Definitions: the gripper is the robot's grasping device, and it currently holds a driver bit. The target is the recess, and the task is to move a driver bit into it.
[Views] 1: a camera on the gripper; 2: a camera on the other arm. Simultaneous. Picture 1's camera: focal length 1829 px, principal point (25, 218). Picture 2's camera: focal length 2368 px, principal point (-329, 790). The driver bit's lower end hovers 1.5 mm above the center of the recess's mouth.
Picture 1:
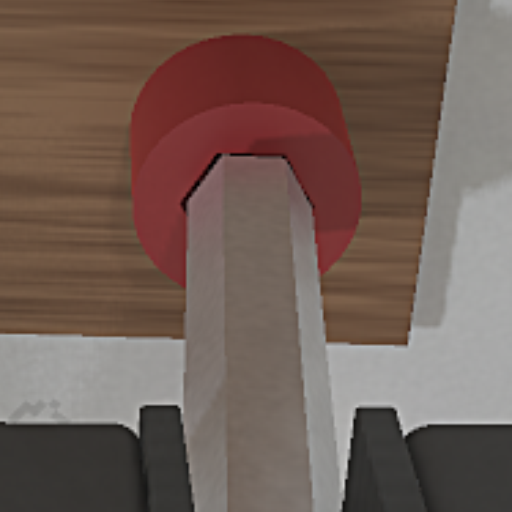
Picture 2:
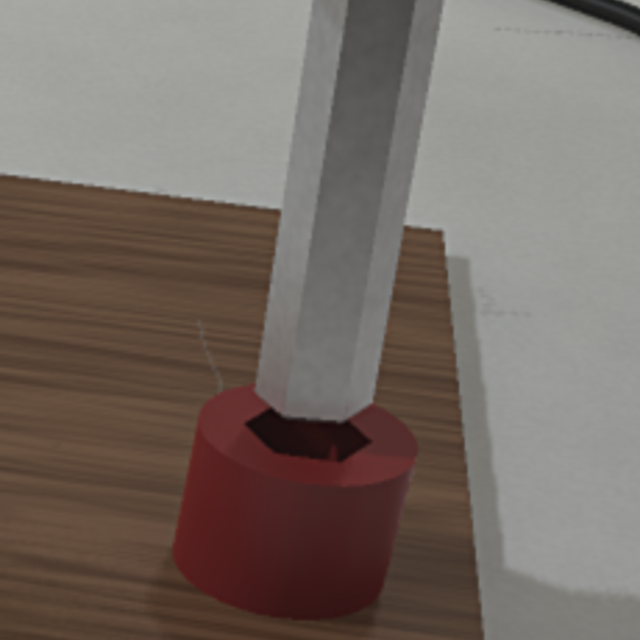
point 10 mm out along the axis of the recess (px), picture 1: (259, 291)
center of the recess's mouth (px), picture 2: (307, 432)
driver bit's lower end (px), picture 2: (312, 403)
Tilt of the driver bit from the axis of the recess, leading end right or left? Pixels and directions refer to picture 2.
right
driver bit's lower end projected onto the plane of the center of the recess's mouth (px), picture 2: (307, 424)
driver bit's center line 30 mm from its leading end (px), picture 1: (261, 500)
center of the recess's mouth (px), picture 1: (246, 205)
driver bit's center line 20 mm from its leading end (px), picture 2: (361, 100)
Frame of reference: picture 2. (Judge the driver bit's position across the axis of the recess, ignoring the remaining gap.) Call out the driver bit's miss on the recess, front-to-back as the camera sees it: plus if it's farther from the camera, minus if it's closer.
+1.2 mm
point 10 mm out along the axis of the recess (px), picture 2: (340, 290)
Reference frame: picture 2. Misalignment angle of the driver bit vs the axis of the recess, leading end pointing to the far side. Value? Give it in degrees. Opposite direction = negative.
-1
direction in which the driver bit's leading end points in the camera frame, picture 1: [0.09, -0.47, 0.88]
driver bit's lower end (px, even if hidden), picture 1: (249, 200)
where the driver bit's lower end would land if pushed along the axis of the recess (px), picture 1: (247, 188)
